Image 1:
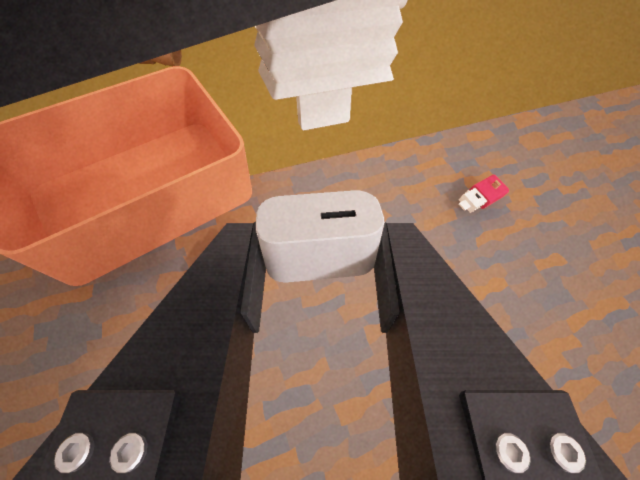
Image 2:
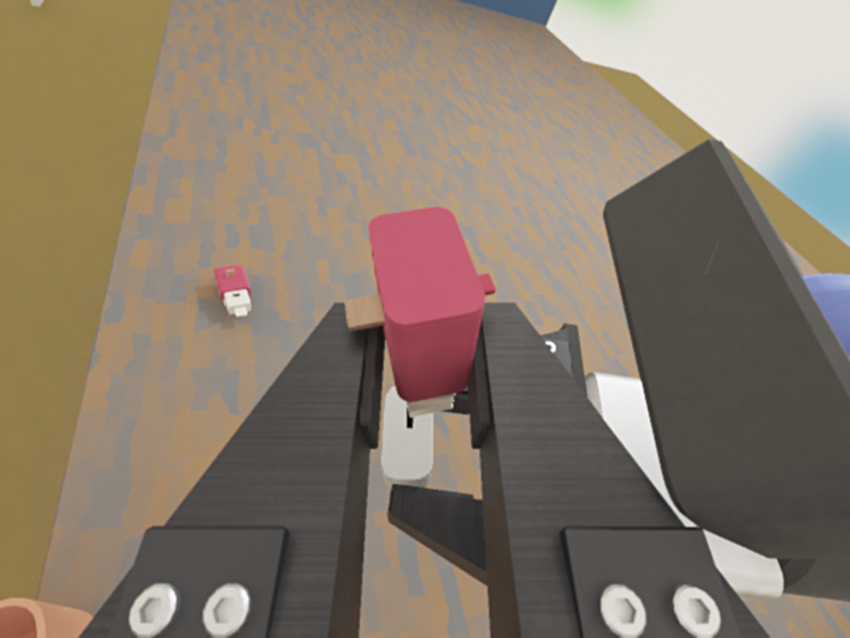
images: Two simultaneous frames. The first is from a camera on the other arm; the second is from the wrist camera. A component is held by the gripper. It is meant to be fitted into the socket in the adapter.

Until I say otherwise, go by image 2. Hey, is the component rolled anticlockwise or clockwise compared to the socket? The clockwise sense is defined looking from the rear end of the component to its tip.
anticlockwise
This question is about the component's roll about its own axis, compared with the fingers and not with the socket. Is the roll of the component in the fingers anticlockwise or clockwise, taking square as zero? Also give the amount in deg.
anticlockwise, 13°
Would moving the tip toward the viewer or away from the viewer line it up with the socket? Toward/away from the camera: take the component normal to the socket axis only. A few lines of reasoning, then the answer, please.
Image 2: tip at (423, 392), socket at (410, 415)
Image 1: tip at (324, 123), socket at (338, 214)
Let g be the gap along the axis, d the offset away from image 2's camera, and s the offset to the right in image 2
s ≈ 3.8 mm
In image 2 it looks 5.7 mm out along the axis: 0.36 g + 0.93 d - 0.04 s = 5.7
In image 1 it looks 15.0 mm out along the axis: 0.69 g + 0.13 d - 0.71 s = 15.0
Solving: g = 26.4 mm, d = -3.9 mm
Final answer: away
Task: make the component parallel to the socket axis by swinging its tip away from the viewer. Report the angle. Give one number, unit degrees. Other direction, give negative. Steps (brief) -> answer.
If it were straight, the component would be seen about 24° from end-on
It's seen about 24° from end-on
Its rear end leans 24 - 24 = 0°
Final answer: 0
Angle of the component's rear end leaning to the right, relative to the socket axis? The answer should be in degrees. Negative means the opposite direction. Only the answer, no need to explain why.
-1
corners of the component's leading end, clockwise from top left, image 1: (299, 124), (344, 116), (348, 121), (302, 130)
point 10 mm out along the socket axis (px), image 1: (340, 182)
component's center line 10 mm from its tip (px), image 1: (323, 56)
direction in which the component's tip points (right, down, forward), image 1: [0.02, 0.65, 0.76]
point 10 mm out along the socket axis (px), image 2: (409, 402)
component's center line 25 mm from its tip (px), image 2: (423, 343)
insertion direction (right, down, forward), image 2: [-0.03, 0.57, 0.82]
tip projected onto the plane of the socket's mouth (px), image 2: (421, 427)
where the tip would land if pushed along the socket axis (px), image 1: (324, 227)
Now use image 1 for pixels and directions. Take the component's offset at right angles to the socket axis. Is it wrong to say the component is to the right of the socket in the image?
Yes
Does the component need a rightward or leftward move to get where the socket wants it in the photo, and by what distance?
Rightward, 3.3 mm
